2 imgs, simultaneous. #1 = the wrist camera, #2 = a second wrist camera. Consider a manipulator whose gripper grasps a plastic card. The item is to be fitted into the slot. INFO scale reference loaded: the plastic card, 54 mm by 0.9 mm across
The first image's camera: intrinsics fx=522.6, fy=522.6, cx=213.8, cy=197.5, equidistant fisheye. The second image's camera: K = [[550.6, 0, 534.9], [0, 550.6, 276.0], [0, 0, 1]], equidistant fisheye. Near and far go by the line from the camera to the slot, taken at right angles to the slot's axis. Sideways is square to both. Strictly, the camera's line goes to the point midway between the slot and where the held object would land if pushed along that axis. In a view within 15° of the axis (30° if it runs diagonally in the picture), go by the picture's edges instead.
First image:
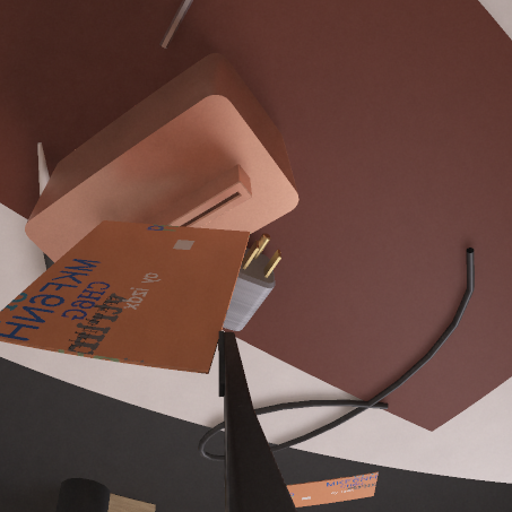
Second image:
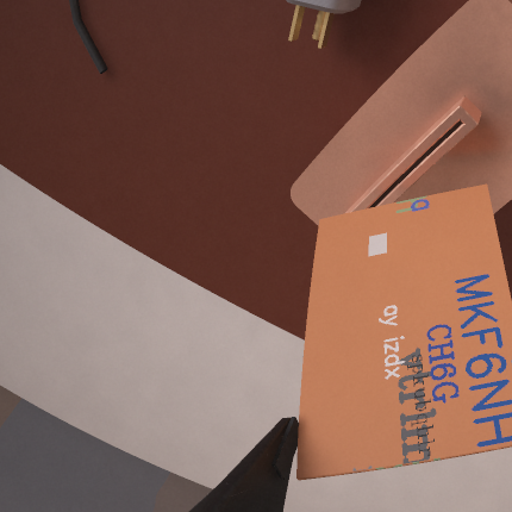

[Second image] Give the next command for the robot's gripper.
Swing the plastic card's back end 17° left and 7° closer to the camera, pivoting on its tip. Roll it 35° counterclockwise, as seen from its back end. Shift the plastic card 3.8 mm left and 3.8 mm closer to the camera. Then push it straight in.
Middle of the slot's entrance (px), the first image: [177, 230]
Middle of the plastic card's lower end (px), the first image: [174, 227]
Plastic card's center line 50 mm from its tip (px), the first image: [132, 285]
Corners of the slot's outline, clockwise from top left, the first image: [123, 260], [235, 193], [237, 196], [125, 262]
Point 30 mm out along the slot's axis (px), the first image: [172, 283]
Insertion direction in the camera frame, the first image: [0.00, -0.53, 0.85]
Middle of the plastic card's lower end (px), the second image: [401, 201]
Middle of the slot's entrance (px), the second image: [400, 179]
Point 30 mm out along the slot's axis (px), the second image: [376, 222]
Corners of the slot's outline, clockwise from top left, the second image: [348, 228], [457, 122], [460, 126], [351, 231]
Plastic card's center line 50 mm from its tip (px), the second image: [405, 329]
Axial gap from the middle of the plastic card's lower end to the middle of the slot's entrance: 5.4 mm
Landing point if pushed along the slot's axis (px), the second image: [405, 194]
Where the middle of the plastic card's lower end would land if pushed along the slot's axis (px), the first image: [175, 218]
